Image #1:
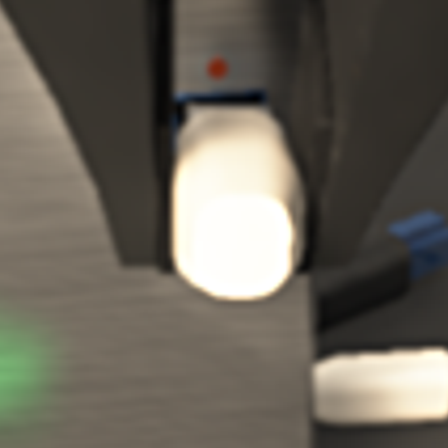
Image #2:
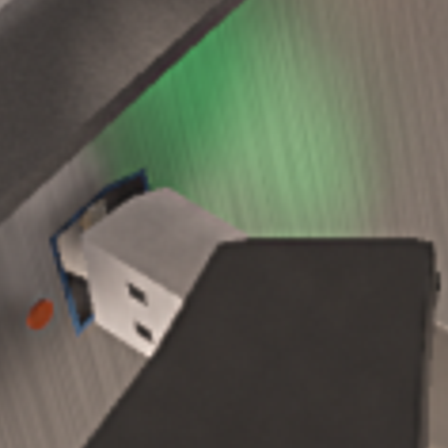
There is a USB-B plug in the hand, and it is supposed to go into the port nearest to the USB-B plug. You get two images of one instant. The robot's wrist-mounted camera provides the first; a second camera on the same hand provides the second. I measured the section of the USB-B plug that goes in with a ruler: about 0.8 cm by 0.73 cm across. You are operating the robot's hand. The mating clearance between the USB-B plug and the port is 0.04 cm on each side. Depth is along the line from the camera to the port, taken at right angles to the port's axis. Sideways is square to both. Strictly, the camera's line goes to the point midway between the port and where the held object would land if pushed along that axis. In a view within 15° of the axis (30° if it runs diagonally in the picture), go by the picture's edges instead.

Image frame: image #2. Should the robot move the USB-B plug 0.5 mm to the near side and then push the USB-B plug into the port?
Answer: No. That move goes the wrong way. Swing the USB-B plug's tail end 6° toward the top of the picture and 4° to the far side, pivoting on its tip. Roll it 4° counterclockwise, as seen from its tail end. Move the USB-B plug 0.5 mm to the far side. Then guide it straight in.
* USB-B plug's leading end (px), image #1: (226, 141)
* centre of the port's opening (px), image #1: (220, 135)
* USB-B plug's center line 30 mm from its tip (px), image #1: (238, 222)
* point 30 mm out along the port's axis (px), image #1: (231, 259)
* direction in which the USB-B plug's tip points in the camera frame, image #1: [0.01, -0.48, 0.88]
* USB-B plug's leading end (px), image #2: (128, 246)
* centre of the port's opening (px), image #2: (109, 244)
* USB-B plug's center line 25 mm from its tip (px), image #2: (385, 404)
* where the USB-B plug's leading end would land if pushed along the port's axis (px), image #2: (107, 237)
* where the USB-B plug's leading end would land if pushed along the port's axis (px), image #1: (226, 135)
